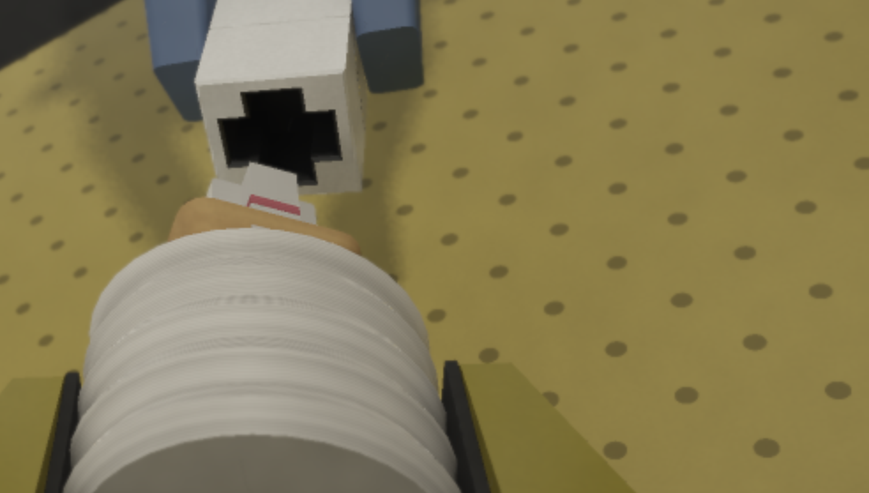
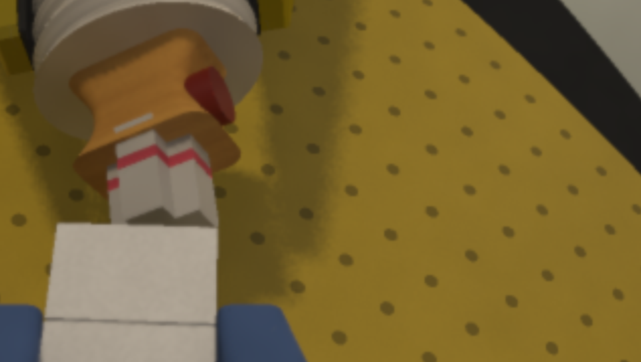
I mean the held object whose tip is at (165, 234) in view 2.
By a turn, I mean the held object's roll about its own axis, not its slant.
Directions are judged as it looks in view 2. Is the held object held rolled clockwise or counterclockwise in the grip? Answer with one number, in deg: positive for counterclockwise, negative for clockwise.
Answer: 19.6
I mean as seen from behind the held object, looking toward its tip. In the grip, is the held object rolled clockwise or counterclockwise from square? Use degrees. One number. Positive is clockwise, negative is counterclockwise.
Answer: 19.6
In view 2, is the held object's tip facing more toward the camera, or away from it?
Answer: Toward
